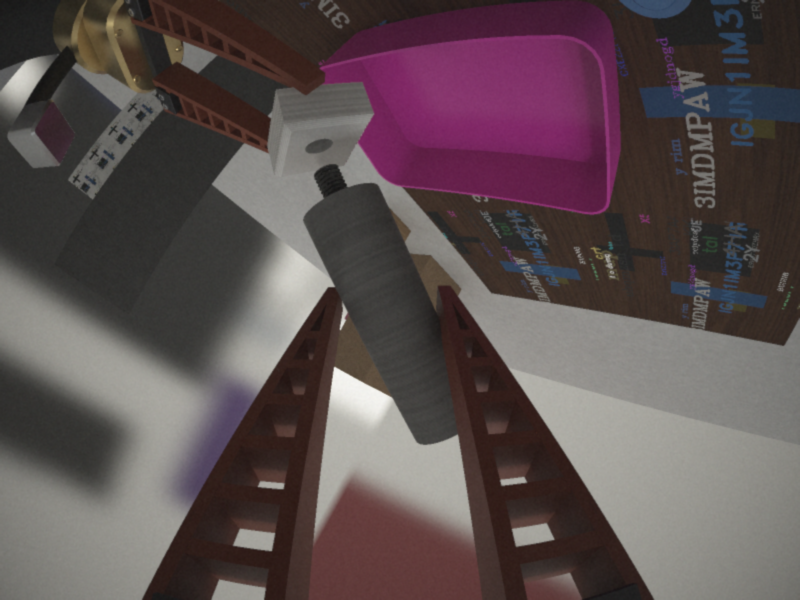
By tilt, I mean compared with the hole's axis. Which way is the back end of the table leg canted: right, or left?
It's canted right.
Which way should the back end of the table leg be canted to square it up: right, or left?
It should be canted left.
